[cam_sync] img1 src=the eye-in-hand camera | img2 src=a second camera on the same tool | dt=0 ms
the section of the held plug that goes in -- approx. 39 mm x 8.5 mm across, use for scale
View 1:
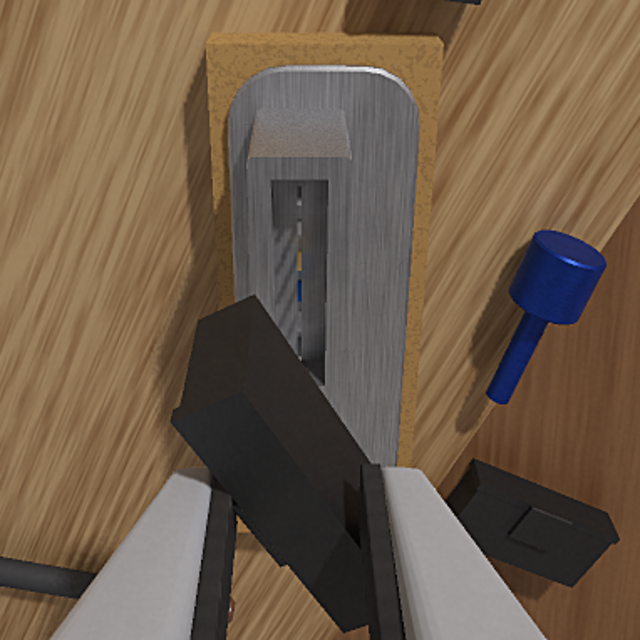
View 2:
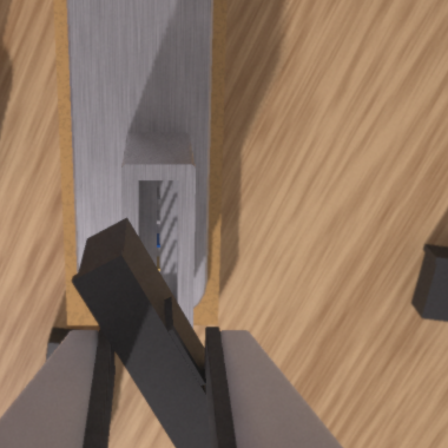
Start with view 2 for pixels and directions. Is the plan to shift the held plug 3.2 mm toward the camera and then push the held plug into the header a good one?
Not yet. That move goes the wrong way. Tilt the held plug's back end 4° away from the camera, pivoting on its leading end. Turn it 29° clockwise, as seen from its back end. Shift the held plug 3.2 mm away from the camera. Then guide it straight in.
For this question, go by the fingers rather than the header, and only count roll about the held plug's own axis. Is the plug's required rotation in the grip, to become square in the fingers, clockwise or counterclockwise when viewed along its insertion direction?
Clockwise
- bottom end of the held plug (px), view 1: x=299, y=409
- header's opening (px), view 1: x=299, y=288
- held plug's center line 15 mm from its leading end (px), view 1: x=298, y=492
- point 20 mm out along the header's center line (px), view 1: x=299, y=356
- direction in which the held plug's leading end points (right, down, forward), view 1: [0.01, -0.48, 0.88]
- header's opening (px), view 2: x=158, y=261
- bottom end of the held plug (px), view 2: x=158, y=312
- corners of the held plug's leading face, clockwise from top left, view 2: x=87, y=237, x=127, y=216, x=225, y=383, x=187, y=402
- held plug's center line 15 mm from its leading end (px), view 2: x=159, y=355
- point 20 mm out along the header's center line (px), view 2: x=158, y=306
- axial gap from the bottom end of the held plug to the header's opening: 27.9 mm
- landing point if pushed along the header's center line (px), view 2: x=157, y=248
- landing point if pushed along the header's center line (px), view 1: x=300, y=305
